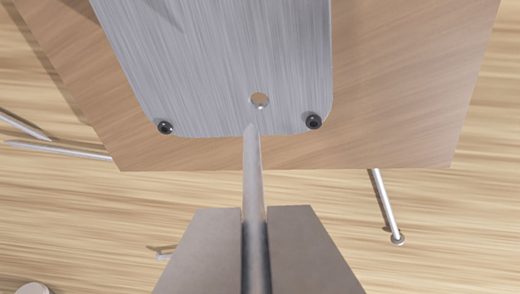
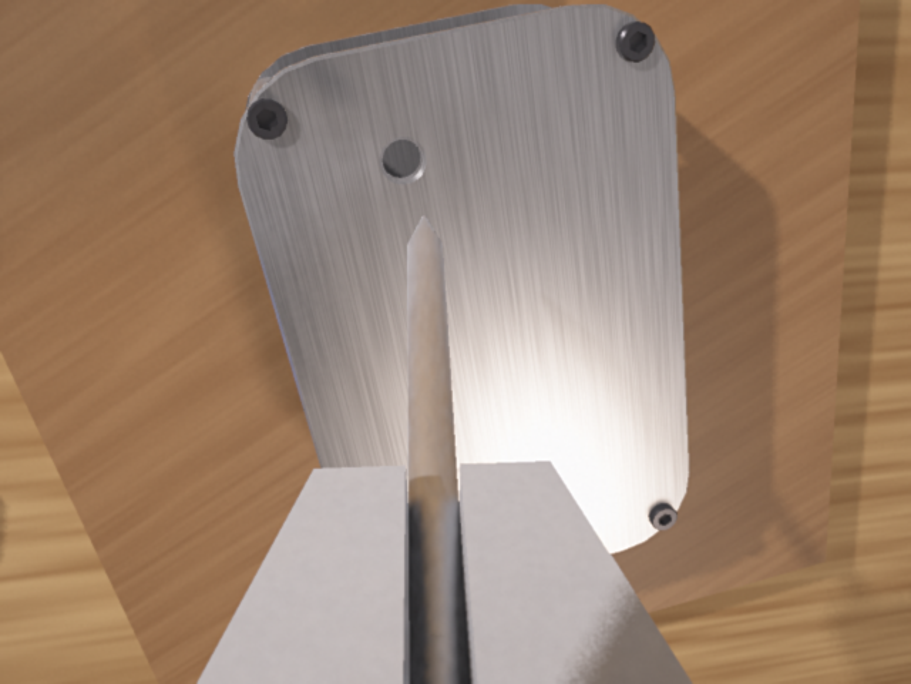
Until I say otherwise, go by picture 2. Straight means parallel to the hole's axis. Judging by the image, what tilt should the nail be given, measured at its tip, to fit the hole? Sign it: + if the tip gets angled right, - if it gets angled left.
-8°

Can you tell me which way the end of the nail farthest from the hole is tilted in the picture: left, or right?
Left

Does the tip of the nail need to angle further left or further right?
Further left

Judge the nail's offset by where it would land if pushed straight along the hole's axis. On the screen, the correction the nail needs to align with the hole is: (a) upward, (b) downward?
(a) upward

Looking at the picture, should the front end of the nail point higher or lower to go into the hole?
lower

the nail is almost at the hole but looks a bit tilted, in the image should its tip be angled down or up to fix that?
its tip should be angled down.
